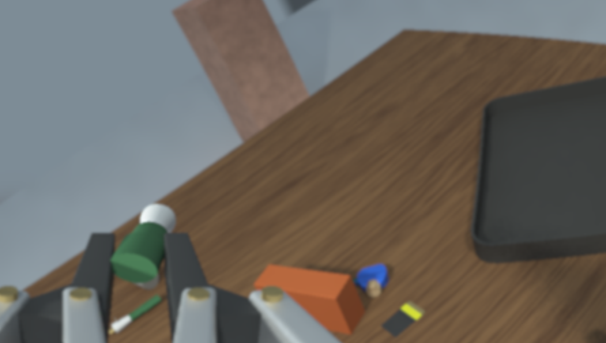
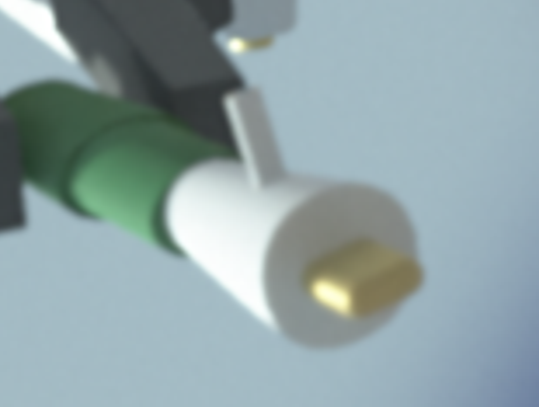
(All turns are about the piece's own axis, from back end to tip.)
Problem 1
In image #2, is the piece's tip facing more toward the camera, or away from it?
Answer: Toward
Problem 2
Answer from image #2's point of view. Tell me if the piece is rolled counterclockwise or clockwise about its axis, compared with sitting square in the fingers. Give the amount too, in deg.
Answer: Counterclockwise, 11°
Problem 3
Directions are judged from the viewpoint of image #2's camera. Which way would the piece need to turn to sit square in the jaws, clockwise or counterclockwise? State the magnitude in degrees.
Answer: Clockwise, 11°
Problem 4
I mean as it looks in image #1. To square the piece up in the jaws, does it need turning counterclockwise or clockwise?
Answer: Counterclockwise
